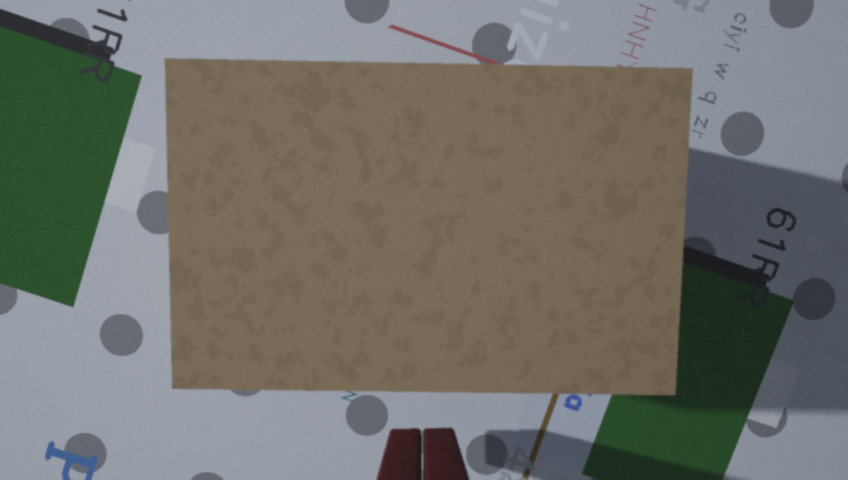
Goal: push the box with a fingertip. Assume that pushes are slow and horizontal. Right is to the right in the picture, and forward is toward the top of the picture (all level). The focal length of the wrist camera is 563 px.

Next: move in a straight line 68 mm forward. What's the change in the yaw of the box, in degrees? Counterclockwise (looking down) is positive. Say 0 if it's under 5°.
0
